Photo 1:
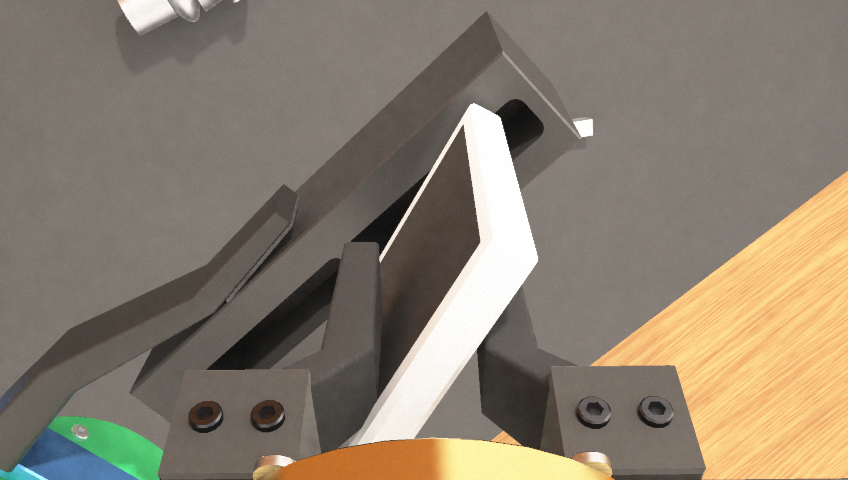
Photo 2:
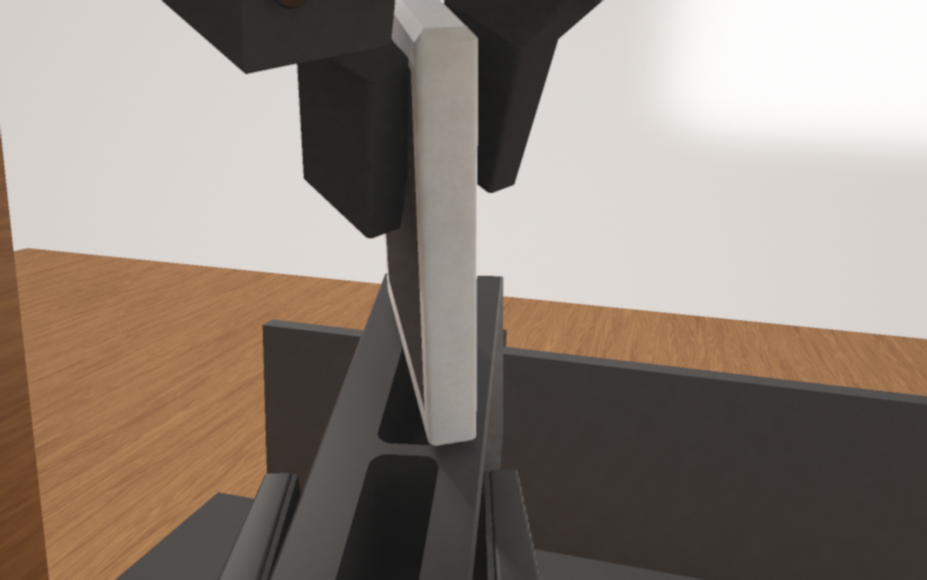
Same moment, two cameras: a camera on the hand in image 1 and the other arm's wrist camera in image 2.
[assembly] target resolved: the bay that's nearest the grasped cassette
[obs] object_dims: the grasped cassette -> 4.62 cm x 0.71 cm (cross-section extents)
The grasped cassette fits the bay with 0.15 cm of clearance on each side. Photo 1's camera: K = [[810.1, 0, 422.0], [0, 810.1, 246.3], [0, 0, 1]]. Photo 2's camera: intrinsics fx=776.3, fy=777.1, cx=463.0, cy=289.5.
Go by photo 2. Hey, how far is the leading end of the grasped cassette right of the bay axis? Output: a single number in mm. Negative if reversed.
-0.8
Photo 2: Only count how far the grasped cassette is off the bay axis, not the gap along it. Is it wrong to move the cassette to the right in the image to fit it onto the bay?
No
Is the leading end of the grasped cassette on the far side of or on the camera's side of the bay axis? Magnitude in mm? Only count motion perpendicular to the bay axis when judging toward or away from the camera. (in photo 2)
3.3 mm to the camera's side
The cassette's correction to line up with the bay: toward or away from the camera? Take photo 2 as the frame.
Away
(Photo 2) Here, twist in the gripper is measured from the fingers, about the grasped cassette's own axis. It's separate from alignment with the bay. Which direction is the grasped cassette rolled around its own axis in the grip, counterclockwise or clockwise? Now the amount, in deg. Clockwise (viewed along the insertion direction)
29° clockwise
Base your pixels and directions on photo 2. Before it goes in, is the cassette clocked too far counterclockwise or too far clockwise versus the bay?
counterclockwise
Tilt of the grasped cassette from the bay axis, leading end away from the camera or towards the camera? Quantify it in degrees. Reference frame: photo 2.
1° away
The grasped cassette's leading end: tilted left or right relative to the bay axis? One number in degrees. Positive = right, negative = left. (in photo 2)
-1
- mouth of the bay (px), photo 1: x=442, y=190
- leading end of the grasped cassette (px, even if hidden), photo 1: x=430, y=201
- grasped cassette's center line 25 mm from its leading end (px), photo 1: x=432, y=258
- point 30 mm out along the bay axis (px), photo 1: x=447, y=255
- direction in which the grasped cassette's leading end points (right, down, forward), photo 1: [0.00, -0.47, 0.88]
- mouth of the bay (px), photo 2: x=430, y=350
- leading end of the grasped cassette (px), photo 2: x=426, y=358
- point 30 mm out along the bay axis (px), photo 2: x=421, y=191
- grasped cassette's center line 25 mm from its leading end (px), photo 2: x=421, y=226
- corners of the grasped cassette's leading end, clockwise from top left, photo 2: x=394, y=295, x=418, y=292, x=468, y=441, x=436, y=446
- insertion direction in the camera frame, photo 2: [0.02, 0.87, 0.50]
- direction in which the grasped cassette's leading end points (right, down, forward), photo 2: [0.01, 0.86, 0.51]
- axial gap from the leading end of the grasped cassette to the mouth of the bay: 0.7 mm
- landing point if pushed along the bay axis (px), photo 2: x=426, y=361
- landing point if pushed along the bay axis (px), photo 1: x=430, y=199
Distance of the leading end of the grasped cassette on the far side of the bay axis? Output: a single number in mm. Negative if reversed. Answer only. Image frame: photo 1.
2.0
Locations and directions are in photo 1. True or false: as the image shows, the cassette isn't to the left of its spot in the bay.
False
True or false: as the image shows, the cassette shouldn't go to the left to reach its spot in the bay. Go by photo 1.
True
